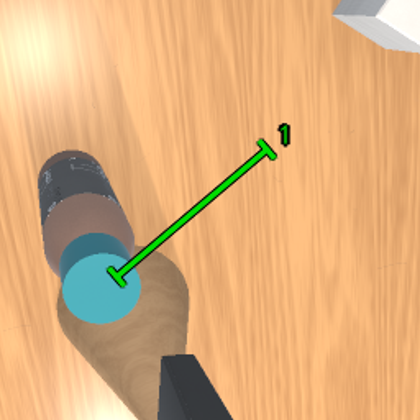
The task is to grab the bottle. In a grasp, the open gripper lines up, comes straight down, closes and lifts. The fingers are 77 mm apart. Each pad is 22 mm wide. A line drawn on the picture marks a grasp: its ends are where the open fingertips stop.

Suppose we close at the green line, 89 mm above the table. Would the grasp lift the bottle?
No
